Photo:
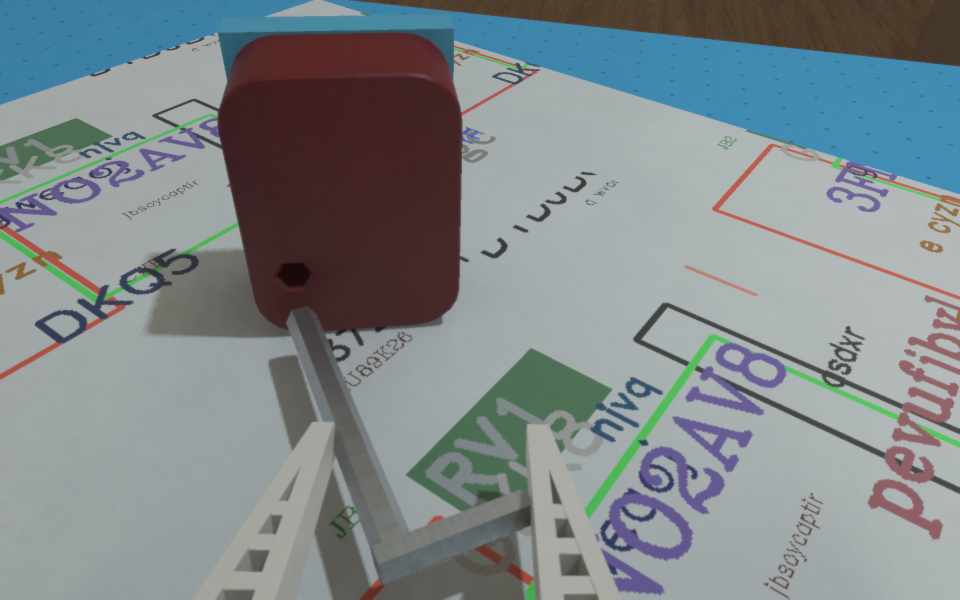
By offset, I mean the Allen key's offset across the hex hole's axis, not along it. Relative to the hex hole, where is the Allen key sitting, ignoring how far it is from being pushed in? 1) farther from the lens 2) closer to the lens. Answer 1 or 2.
1
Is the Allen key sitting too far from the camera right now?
Yes
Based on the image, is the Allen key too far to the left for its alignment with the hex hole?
No
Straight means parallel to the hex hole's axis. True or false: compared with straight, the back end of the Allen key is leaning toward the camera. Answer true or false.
true
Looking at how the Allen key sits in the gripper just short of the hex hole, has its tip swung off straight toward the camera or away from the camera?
Its tip has swung 6° away from the camera.
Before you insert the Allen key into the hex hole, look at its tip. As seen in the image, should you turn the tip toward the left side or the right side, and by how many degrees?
The right side, 15 degrees
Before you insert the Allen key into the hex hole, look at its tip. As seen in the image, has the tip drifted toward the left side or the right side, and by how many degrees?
The left side, 15 degrees
